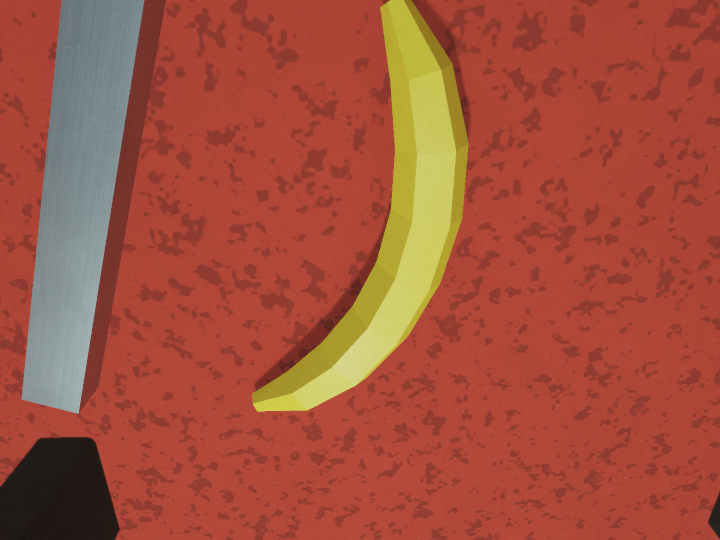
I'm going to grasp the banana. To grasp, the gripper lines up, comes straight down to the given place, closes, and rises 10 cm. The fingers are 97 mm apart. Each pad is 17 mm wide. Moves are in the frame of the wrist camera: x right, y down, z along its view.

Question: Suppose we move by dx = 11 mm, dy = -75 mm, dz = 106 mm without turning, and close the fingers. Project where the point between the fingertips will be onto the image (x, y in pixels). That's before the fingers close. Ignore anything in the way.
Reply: (413, 157)

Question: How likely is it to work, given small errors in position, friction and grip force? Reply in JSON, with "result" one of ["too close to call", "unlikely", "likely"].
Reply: {"result": "too close to call"}

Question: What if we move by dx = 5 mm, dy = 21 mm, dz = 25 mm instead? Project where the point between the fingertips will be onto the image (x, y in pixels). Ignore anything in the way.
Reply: (427, 531)

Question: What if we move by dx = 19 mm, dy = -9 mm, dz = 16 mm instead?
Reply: (507, 400)

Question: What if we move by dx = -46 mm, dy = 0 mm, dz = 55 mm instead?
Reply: (221, 394)

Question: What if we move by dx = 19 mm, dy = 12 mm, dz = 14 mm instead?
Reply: (513, 516)
